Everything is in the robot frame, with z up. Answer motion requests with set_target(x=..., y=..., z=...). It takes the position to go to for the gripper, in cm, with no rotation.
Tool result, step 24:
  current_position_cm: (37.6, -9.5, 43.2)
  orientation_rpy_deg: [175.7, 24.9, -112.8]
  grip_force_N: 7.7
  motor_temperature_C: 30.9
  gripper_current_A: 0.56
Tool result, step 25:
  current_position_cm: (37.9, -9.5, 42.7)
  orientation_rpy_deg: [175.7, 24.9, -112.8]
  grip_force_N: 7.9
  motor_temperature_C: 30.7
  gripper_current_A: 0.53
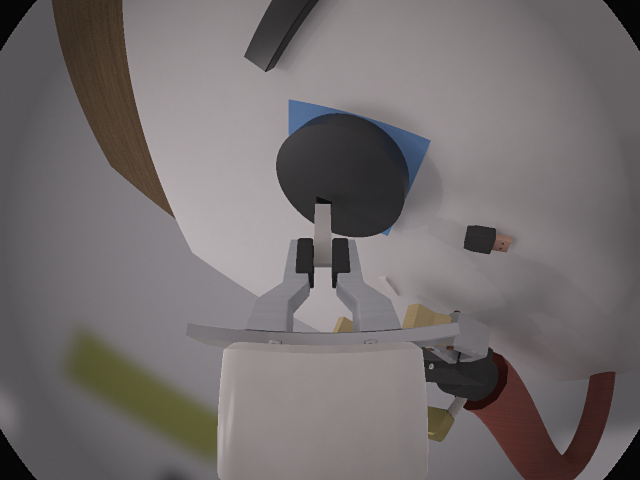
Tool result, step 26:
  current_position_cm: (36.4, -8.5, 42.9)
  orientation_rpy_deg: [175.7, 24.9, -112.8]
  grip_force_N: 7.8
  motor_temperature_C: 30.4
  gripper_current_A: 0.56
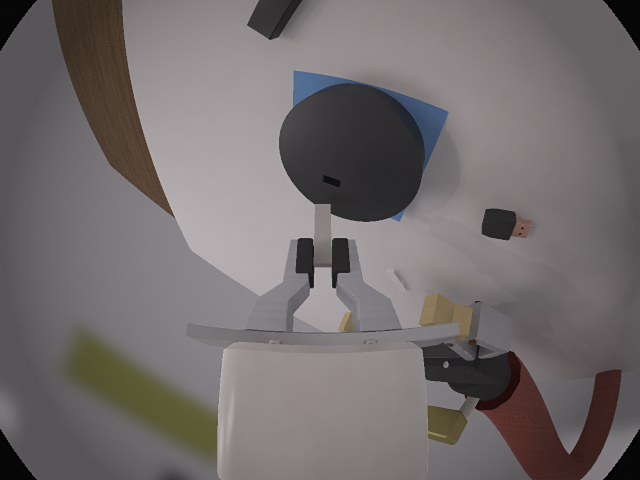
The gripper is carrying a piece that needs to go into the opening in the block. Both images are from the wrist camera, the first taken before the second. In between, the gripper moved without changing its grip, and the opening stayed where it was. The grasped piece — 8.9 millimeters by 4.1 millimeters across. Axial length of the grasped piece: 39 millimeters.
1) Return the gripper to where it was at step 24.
set_target(x=37.6, y=-9.5, z=43.2)
